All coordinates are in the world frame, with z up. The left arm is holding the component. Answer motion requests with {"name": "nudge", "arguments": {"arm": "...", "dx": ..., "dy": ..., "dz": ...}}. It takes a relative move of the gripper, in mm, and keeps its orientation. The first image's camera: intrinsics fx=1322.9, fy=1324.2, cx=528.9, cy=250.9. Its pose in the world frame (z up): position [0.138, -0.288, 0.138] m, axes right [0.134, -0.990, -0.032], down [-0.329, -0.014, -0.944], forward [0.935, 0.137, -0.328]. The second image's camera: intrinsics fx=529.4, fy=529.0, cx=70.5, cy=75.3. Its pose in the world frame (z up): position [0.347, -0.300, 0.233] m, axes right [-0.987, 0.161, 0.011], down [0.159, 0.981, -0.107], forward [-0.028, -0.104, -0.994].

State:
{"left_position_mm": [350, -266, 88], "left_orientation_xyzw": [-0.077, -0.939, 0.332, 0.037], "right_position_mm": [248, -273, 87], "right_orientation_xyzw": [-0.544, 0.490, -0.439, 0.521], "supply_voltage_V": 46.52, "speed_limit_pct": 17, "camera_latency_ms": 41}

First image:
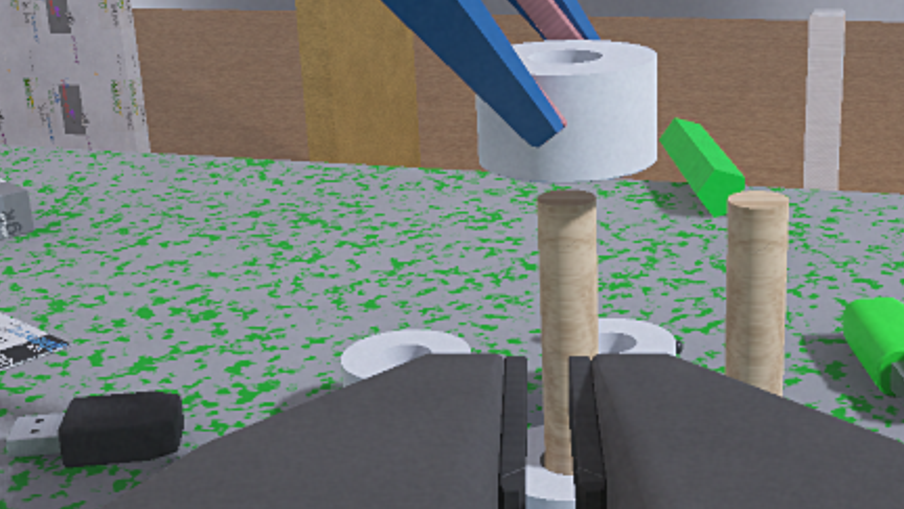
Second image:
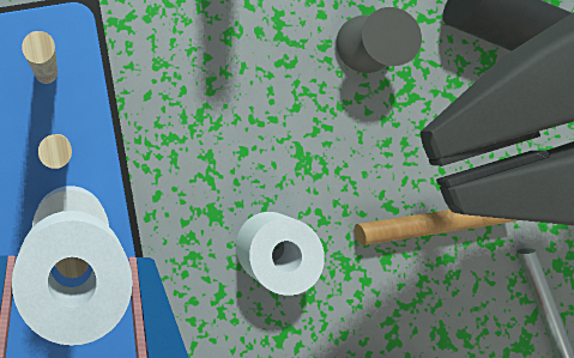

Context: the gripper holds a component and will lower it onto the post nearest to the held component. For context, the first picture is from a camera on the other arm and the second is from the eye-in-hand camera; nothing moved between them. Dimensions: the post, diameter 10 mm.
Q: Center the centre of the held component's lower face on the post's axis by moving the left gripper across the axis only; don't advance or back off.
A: {"name": "nudge", "arguments": {"arm": "left", "dx": 0, "dy": 0, "dz": 0}}

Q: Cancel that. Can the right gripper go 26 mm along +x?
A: {"name": "nudge", "arguments": {"arm": "right", "dx": 26, "dy": 0, "dz": 0}}
